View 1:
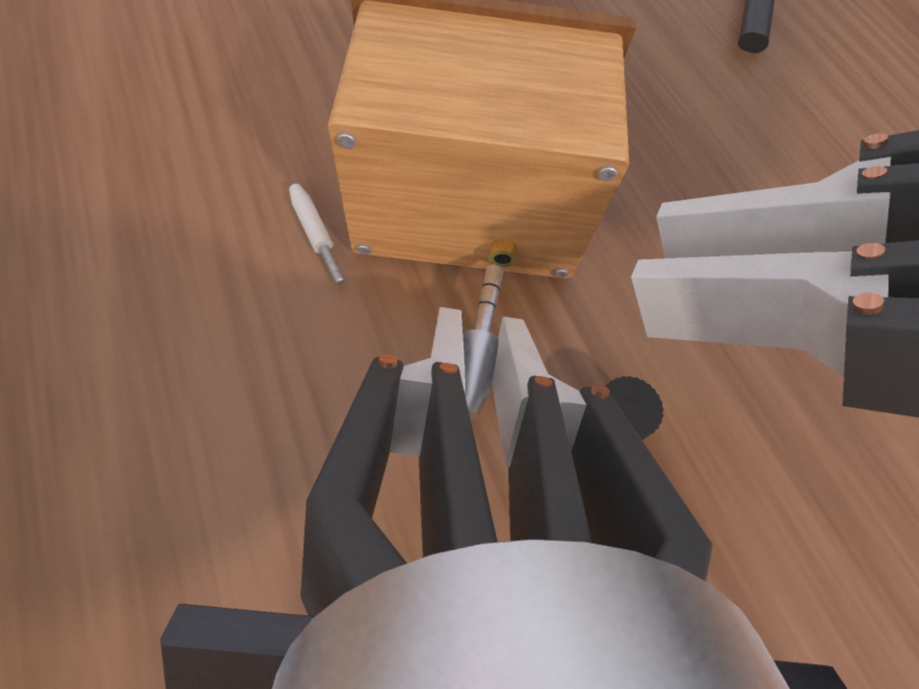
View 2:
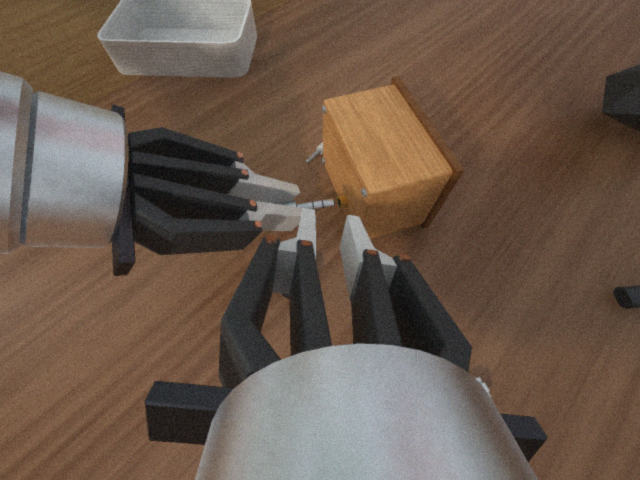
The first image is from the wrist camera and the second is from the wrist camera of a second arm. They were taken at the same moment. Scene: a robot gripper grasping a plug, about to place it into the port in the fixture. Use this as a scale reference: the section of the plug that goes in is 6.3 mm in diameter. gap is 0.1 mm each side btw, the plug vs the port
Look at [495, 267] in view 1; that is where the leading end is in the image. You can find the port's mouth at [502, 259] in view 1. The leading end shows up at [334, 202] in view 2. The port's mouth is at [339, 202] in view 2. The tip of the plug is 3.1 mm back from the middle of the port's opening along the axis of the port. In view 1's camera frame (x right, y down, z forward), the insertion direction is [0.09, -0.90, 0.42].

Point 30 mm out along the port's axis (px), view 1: [497, 332]
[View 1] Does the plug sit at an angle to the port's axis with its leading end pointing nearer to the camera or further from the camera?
Further
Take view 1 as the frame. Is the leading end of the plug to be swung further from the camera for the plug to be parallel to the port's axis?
No
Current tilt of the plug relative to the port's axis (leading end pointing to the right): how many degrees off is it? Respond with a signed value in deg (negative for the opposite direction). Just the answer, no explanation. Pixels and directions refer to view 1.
6
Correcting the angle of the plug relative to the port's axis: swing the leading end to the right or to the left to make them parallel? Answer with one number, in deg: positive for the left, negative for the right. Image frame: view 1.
6
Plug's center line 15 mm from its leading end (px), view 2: [315, 205]
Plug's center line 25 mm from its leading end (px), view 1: [482, 326]
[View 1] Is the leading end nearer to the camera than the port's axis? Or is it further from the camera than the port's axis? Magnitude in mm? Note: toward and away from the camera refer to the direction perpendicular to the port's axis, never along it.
1.2 mm further
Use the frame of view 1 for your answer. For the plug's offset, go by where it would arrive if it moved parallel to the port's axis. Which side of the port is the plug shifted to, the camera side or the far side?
The far side, 1.2 mm.
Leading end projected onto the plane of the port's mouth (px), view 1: [495, 260]
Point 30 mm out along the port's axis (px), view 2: [301, 212]
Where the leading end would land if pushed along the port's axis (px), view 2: [337, 201]
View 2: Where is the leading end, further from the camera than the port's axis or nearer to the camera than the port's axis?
Further
